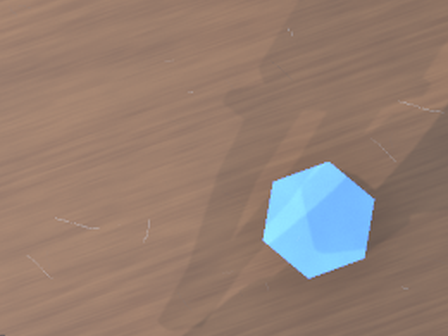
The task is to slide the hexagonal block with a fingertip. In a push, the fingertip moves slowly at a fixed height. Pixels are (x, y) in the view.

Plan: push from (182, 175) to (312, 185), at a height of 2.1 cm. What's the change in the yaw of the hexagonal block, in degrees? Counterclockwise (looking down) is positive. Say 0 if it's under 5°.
-34
